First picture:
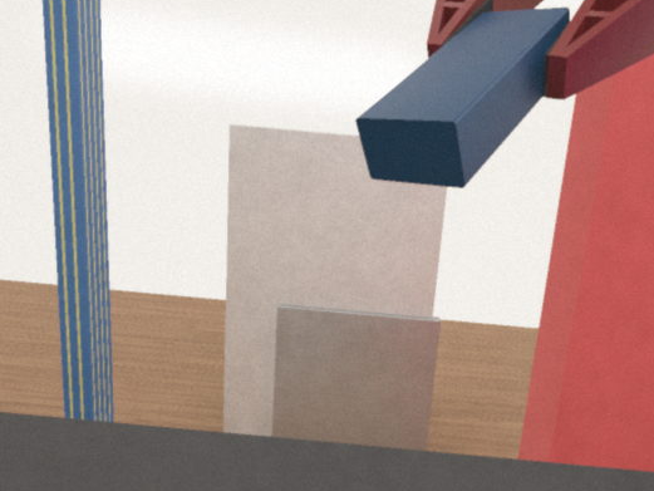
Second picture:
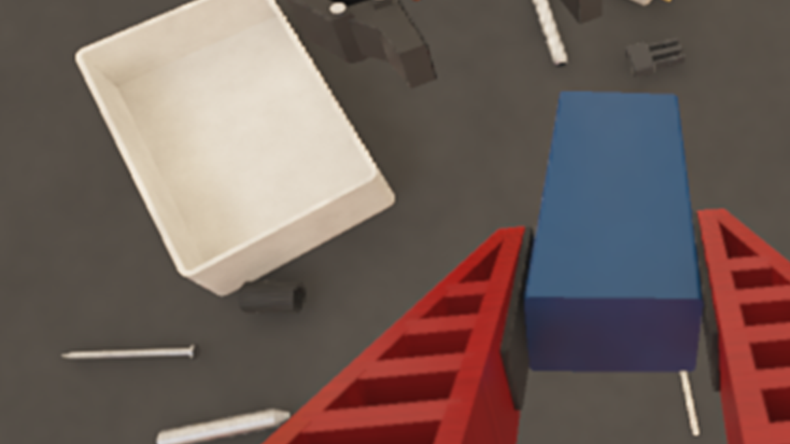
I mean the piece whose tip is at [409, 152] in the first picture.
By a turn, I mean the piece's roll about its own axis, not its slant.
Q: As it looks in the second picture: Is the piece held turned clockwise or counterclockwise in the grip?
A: Clockwise
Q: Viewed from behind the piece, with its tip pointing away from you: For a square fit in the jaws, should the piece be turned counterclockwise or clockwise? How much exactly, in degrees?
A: Counterclockwise, 7°
